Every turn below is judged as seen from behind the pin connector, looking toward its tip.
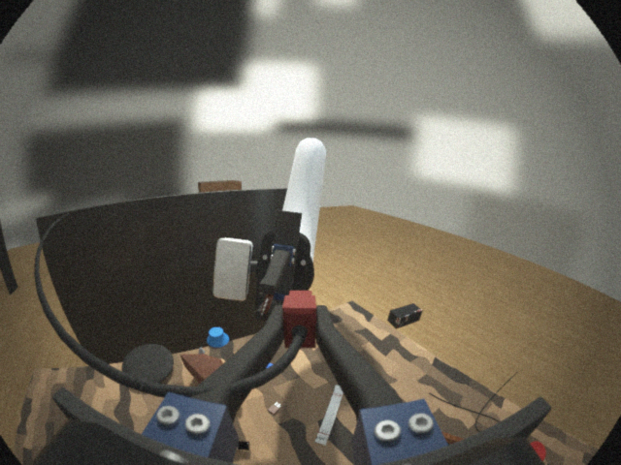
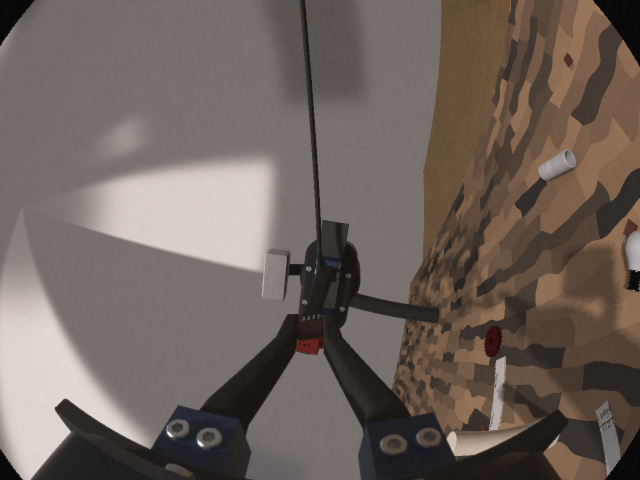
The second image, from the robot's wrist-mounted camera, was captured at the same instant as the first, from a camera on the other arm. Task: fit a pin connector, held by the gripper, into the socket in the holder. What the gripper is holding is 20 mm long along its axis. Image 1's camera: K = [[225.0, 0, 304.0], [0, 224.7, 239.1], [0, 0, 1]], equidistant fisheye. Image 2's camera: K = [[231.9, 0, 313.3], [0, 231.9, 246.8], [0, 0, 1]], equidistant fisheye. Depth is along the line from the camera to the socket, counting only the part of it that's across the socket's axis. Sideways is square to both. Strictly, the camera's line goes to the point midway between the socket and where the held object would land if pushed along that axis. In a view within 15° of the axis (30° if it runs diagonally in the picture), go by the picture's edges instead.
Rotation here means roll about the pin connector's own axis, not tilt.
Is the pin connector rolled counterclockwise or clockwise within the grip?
counterclockwise
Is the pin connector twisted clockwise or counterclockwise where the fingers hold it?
counterclockwise
